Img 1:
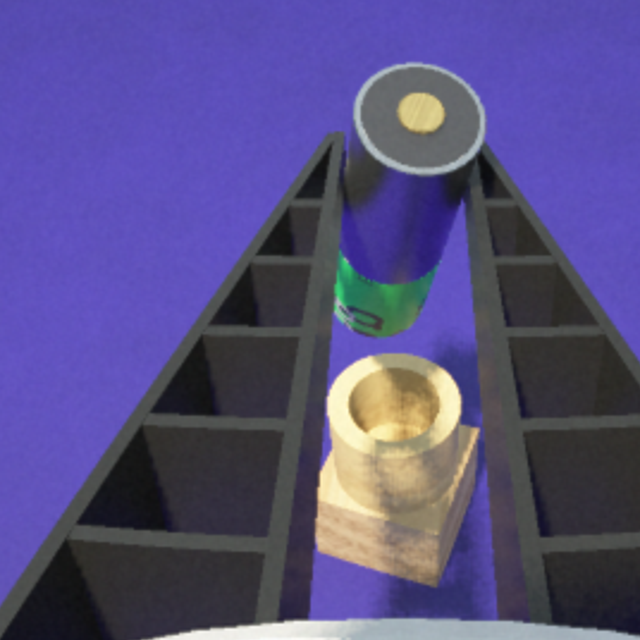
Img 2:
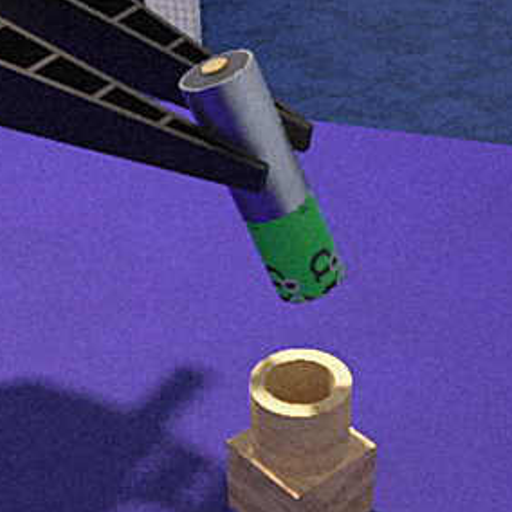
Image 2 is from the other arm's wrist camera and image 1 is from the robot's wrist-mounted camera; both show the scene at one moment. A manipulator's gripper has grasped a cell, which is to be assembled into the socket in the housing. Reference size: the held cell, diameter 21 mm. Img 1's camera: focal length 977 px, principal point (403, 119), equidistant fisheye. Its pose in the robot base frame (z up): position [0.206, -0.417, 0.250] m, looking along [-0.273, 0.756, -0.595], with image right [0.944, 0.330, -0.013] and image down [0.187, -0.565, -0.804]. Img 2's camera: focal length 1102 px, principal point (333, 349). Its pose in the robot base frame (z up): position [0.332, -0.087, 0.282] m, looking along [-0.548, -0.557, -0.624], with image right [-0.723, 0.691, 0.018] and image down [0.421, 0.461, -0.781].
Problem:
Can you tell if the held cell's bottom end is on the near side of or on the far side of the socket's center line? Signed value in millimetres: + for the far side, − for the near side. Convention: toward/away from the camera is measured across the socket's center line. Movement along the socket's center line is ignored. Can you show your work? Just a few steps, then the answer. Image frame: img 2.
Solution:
Img 2: bottom at (311, 282), socket at (300, 381)
Img 1: bottom at (377, 293), socket at (393, 403)
Let g be the gap along the axis, d the offset away from img 2's camera, and s the offset to the right in img 2
s ≈ 3.3 mm
In img 2 it looks 29.3 mm out along the axis: 0.76 g + 0.65 d = 29.3
In img 1 it looks -2.9 mm across the axis (right is positive): -0.9 d - 0.44 s = -2.9
Solving: g = 37.2 mm, d = 1.6 mm
Answer: 1.6
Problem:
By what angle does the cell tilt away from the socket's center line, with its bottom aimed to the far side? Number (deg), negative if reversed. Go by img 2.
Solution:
-3
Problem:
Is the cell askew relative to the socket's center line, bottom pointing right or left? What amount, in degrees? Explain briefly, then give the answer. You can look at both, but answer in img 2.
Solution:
Bottom at (311, 282)
50 mm back along its center line: (245, 135)
If it were straight, that would be at (312, 128)
The difference has a component of 67.3 px left
At about 3.73 px/mm, that's 67.3 / 3.73 = 18.0 mm
Its tail end leans asin(18.0 / 50) = 21° that way, so its bottom points right
Answer: right, 21 deg
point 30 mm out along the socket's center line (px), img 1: (391, 322)
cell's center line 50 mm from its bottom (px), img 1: (405, 179)
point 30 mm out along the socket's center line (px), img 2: (300, 304)
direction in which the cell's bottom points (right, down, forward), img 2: [0.34, 0.75, 0.56]
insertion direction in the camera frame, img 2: [-0.02, 0.78, 0.62]
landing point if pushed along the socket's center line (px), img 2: (310, 378)
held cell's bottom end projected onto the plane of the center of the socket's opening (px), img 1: (382, 396)
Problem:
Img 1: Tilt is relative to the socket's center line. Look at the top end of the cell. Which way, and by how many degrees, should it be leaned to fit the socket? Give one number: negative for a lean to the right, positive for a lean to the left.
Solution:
+7°
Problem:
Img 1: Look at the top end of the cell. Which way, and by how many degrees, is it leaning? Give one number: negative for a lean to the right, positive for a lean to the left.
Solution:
-7°
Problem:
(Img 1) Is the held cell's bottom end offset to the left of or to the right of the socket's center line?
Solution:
left
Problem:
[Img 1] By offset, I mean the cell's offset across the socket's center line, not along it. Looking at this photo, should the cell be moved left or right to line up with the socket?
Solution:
It should be moved right.
